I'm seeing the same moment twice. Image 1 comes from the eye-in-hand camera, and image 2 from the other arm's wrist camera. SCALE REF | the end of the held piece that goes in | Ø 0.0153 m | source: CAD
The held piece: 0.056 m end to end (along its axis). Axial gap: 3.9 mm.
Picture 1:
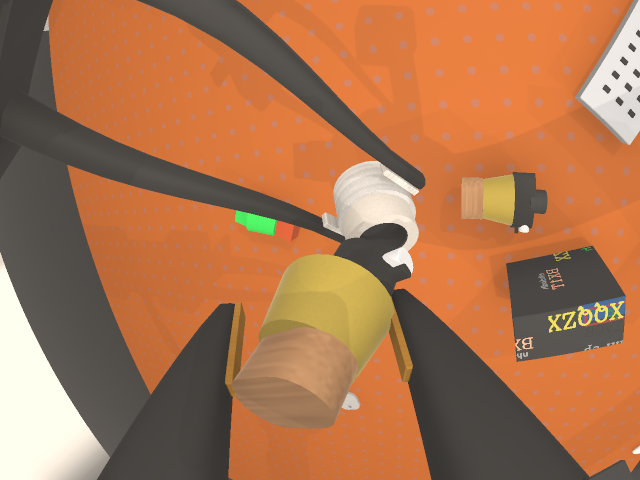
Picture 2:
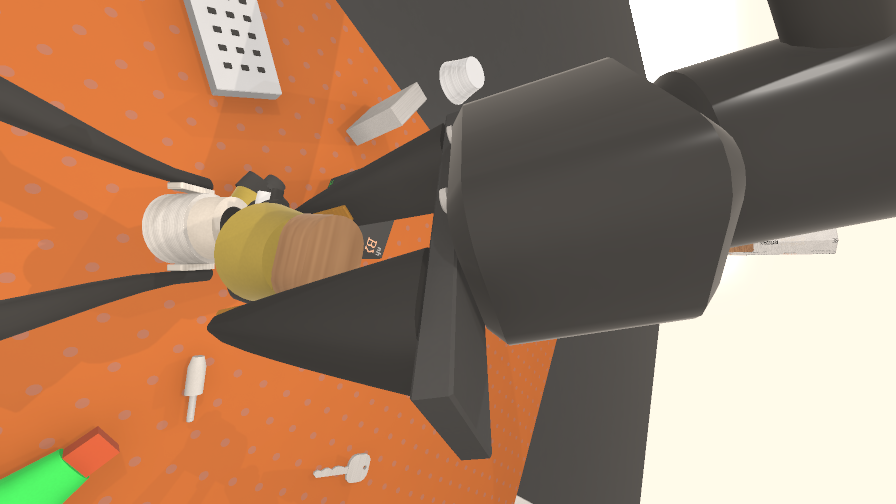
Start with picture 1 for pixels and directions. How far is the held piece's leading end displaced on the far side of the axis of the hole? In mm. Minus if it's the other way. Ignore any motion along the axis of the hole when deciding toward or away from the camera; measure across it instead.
1

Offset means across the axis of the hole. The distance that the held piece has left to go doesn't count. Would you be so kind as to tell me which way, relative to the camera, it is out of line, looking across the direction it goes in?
Away from the camera

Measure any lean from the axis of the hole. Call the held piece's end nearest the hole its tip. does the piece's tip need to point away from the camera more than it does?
no

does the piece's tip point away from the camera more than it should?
yes

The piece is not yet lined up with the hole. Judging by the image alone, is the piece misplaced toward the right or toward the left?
Toward the left

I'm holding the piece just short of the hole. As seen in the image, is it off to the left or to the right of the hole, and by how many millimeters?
To the left, 8 mm

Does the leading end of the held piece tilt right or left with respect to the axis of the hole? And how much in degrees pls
22° right

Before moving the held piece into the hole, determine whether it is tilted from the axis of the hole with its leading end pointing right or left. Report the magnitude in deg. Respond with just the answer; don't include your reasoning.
22° right
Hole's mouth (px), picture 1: (383, 240)
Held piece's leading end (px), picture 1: (360, 257)
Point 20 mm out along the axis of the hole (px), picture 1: (396, 293)
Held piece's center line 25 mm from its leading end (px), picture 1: (332, 310)
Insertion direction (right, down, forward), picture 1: [-0.08, -0.77, 0.63]
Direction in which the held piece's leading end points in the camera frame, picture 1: [0.39, -0.54, 0.75]
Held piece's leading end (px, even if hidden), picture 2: (238, 246)
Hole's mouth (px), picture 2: (235, 228)
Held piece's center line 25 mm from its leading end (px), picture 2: (274, 253)
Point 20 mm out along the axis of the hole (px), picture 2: (286, 227)
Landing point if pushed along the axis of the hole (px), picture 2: (228, 247)
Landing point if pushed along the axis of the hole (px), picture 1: (358, 247)
